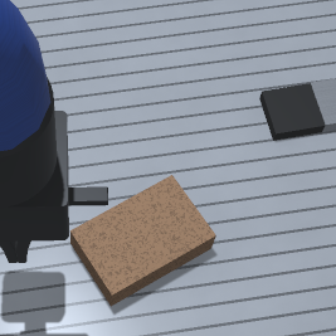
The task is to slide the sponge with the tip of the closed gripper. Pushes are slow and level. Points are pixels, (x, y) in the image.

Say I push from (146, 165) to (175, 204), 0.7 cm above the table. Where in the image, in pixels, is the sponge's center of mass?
(141, 239)

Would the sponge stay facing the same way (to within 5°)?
No
